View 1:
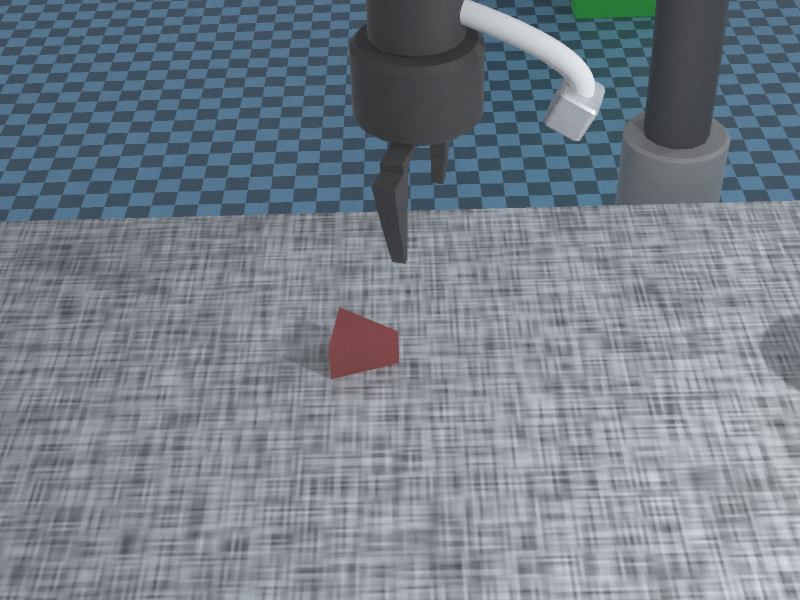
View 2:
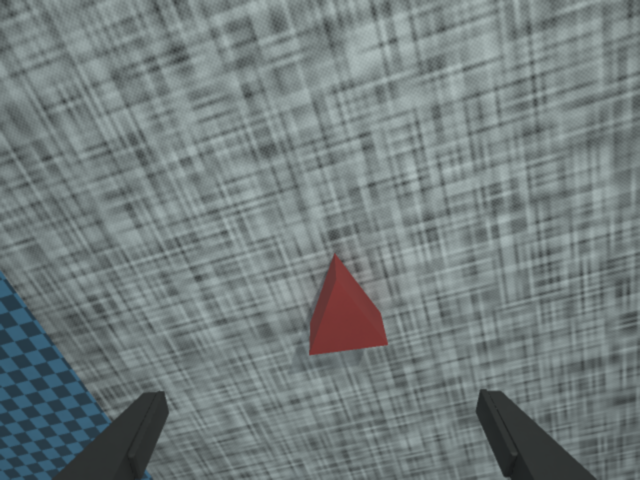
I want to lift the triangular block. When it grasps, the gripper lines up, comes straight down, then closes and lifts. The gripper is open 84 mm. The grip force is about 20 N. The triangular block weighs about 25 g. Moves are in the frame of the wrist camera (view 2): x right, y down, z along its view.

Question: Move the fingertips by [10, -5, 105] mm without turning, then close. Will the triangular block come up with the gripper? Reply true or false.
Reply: true

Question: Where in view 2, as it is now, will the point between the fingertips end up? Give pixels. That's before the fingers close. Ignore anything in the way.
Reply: [339, 313]

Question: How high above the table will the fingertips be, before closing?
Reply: 22 mm

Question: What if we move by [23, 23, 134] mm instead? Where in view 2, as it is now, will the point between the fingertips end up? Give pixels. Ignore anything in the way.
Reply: [359, 351]

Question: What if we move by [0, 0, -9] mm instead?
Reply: [322, 415]

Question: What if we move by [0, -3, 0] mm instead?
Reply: [322, 390]
